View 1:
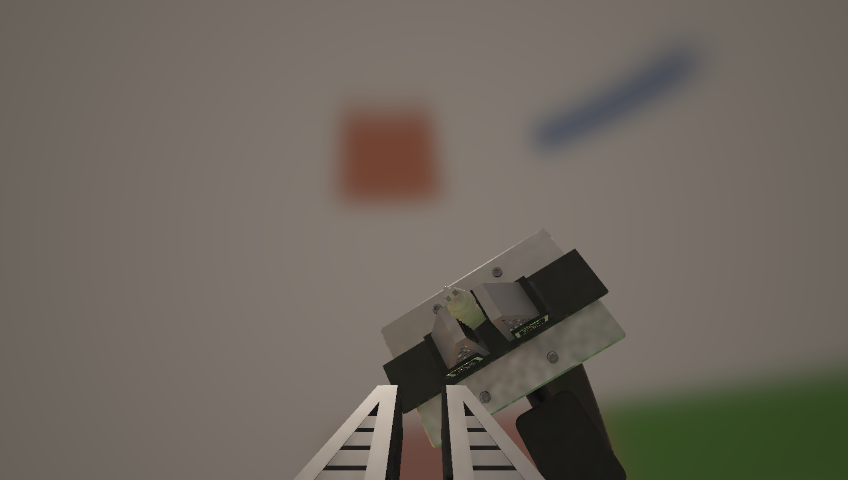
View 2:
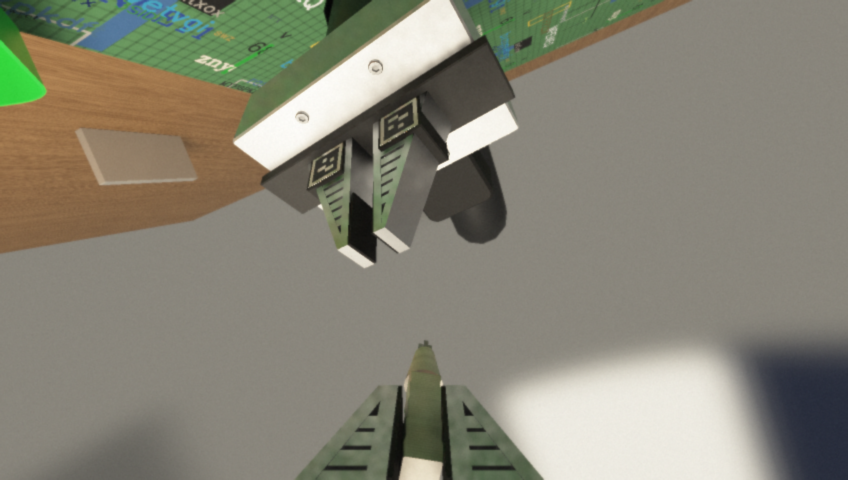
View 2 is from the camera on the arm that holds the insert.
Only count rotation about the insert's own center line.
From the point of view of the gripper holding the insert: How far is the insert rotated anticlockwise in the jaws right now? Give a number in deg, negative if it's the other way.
-10

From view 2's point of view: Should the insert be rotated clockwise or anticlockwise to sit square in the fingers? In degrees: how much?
anticlockwise, 10°

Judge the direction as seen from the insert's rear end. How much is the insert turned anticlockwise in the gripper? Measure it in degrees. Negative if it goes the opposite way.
-10

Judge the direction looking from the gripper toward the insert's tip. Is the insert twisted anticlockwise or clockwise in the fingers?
clockwise
